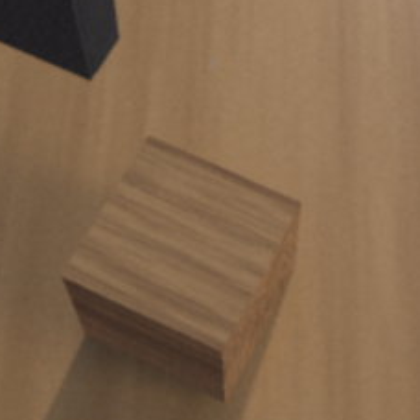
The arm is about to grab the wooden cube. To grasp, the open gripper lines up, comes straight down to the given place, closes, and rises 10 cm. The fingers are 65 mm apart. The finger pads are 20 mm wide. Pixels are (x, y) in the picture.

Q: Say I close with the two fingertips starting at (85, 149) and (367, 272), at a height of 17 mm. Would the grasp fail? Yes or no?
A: No
